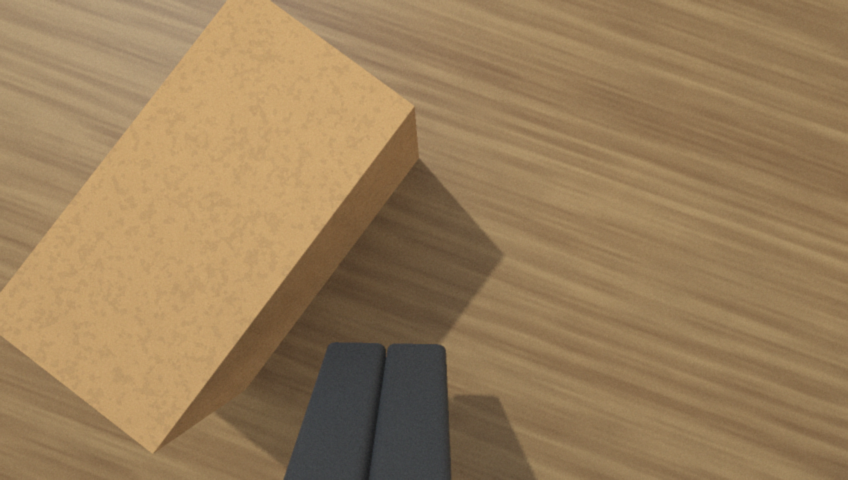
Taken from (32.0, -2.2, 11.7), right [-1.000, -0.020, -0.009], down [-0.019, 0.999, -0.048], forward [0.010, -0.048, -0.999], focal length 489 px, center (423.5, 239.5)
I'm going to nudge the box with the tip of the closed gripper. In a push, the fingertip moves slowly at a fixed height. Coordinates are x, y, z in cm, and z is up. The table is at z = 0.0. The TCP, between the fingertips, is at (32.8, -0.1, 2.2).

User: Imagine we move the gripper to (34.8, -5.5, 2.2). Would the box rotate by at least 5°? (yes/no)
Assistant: yes

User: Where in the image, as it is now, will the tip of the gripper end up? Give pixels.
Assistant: (292, 96)

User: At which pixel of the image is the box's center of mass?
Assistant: (244, 222)
